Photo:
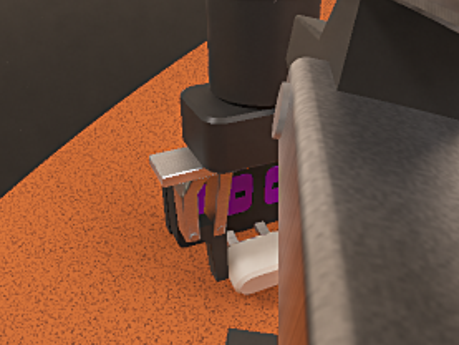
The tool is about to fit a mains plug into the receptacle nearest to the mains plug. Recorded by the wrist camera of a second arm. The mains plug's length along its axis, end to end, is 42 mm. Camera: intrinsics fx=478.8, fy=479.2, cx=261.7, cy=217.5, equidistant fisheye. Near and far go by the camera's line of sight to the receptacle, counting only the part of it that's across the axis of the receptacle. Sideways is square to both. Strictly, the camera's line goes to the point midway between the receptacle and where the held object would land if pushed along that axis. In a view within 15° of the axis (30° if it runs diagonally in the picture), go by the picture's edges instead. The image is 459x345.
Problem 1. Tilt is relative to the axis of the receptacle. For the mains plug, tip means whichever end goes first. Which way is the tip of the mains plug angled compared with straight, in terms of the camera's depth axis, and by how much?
Toward the camera, 8°
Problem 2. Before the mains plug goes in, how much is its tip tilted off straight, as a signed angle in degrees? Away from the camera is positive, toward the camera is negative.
-8°
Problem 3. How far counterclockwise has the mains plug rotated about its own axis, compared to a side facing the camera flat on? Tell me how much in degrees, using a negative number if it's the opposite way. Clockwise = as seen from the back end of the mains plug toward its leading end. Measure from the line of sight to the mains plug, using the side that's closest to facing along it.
-23
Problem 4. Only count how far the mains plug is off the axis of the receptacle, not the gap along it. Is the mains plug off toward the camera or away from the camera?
away from the camera
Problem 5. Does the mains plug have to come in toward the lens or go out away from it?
in
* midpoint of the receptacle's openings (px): (225, 198)
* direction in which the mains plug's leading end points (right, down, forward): [-0.43, -0.71, 0.56]
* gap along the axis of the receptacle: 28.7 mm
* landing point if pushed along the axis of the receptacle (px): (225, 202)
